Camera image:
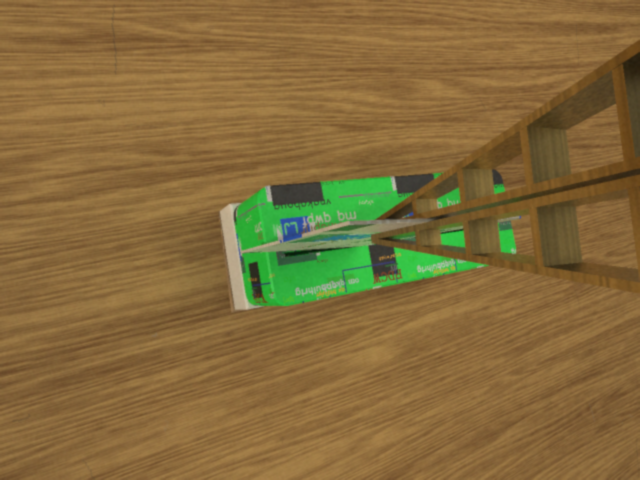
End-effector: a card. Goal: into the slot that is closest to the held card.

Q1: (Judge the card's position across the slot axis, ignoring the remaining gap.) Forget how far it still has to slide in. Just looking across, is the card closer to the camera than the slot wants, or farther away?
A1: closer

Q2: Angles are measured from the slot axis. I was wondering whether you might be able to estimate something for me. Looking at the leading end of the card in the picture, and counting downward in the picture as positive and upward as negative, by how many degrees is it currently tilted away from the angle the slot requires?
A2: -1.6°

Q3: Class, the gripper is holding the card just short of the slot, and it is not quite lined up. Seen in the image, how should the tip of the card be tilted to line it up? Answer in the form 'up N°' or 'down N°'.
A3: down 1.6°

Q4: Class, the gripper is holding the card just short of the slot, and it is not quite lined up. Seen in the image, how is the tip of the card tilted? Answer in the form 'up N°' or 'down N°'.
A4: up 1.6°

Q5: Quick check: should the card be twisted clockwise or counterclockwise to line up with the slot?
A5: counterclockwise
